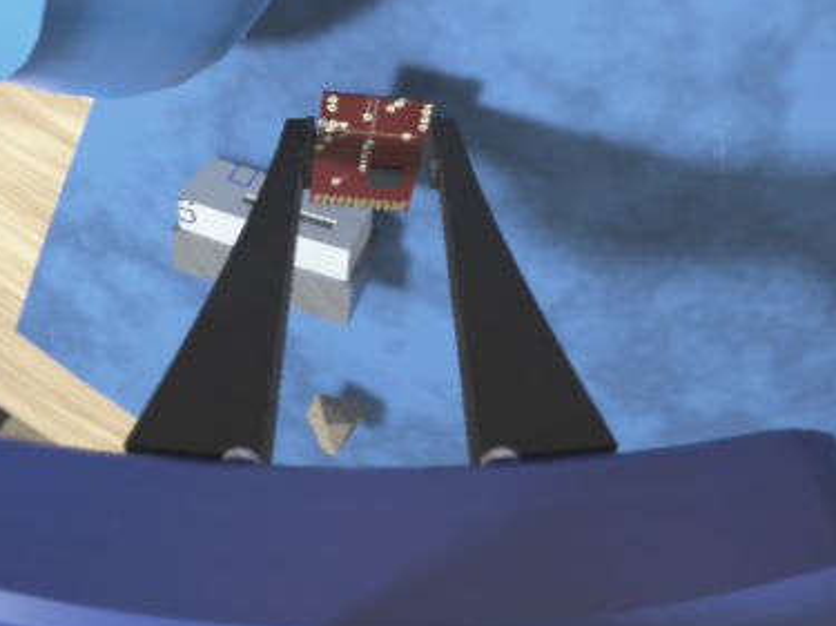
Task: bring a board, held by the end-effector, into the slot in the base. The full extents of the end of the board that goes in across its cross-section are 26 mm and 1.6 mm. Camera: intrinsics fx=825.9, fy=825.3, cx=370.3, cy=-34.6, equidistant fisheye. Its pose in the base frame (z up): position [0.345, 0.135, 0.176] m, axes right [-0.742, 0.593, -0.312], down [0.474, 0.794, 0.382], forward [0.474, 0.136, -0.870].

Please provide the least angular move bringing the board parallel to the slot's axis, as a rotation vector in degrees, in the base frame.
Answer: [5, -5, 5]
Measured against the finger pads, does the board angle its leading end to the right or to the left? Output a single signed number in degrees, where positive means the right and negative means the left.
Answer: -7
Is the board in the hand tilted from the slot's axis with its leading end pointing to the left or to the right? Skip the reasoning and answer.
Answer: left
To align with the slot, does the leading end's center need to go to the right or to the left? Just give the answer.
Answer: left
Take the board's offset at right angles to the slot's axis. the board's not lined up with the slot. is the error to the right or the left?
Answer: to the right
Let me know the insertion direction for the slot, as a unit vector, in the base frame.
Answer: [0.68, 0.73, 0.00]
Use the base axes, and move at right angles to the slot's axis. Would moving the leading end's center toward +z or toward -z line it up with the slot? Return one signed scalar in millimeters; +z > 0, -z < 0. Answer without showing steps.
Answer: -3.4
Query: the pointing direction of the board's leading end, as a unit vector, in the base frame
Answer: [0.74, 0.66, -0.12]
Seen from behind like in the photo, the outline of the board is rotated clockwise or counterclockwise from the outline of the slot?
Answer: counterclockwise
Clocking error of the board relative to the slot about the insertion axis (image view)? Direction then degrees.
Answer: CCW 18 deg
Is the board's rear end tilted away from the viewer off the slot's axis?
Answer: no
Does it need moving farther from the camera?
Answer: Yes.
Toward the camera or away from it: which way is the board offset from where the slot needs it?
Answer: Toward
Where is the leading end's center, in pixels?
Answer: (358, 205)
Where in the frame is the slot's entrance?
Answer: (287, 211)
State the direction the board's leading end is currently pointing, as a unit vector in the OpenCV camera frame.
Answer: [-0.13, 0.83, 0.54]
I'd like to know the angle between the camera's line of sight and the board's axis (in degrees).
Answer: 41°
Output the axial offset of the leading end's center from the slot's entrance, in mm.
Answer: 12.9 mm
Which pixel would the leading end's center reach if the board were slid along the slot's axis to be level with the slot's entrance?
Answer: (355, 240)
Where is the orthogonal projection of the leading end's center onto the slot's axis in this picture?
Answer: (288, 176)
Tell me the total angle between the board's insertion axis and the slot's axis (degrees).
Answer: 9°
